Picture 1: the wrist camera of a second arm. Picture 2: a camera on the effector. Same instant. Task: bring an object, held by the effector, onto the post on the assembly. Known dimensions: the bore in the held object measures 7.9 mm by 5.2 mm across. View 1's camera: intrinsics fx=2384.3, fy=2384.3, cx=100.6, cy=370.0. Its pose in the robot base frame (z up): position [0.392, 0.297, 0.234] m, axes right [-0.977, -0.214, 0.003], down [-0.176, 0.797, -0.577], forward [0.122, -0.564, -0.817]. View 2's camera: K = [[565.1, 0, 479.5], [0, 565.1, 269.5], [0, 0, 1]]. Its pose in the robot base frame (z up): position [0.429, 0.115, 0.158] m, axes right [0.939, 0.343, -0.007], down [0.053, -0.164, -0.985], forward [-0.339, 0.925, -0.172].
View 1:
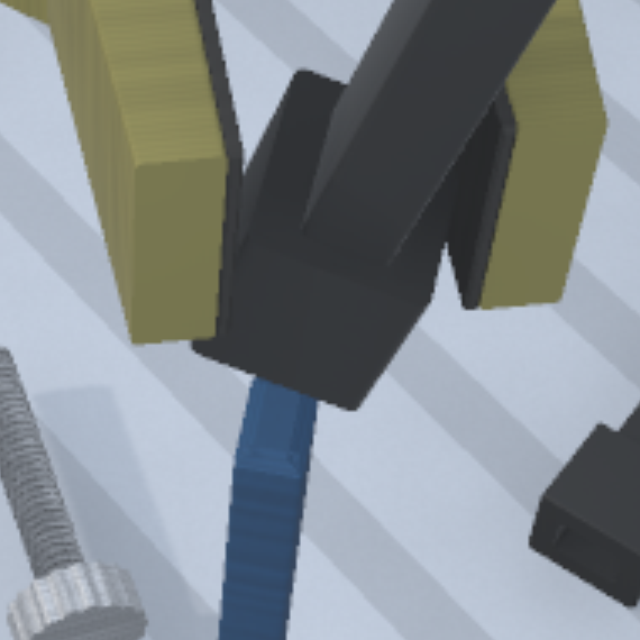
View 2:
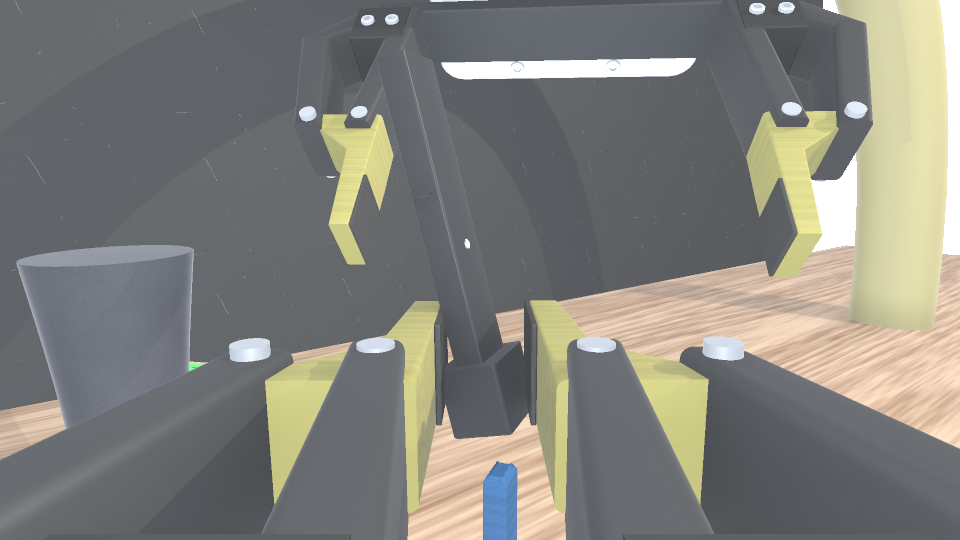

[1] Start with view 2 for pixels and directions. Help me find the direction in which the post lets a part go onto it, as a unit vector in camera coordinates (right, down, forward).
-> [0.01, 0.99, 0.17]
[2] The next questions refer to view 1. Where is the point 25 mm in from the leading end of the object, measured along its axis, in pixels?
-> (440, 50)
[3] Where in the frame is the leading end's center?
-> (295, 297)
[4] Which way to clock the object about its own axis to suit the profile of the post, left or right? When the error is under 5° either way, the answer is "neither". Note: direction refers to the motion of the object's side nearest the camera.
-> neither
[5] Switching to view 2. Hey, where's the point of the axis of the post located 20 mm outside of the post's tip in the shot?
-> (500, 367)
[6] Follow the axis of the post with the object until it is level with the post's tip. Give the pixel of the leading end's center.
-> (496, 474)
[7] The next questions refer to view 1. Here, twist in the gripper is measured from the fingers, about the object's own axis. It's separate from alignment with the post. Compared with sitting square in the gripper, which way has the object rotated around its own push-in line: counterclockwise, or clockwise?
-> It has rotated clockwise, by 23 degrees.
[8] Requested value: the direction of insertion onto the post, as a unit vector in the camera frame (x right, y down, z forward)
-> [0.00, 0.58, 0.82]
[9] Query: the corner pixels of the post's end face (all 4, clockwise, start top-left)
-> (259, 373), (313, 383), (297, 461), (242, 451)
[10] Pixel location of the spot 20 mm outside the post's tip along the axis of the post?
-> (299, 227)
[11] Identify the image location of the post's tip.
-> (278, 417)
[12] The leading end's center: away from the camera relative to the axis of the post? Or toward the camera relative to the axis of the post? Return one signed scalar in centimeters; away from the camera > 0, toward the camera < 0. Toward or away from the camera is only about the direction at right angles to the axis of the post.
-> 0.20
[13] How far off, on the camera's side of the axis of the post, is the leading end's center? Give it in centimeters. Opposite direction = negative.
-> -0.20
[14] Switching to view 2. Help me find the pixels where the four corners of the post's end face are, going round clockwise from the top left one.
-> (496, 459), (514, 463), (504, 480), (485, 476)
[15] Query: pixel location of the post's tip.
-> (500, 469)
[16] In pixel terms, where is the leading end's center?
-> (496, 420)
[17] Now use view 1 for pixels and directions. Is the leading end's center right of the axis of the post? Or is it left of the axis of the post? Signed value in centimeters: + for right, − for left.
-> 0.02
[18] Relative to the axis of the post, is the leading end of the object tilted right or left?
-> left
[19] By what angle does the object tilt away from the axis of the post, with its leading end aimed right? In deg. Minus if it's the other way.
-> -15
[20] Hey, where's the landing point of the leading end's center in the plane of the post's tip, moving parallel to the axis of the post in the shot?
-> (284, 393)
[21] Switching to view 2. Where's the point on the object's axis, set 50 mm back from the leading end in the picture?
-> (427, 149)
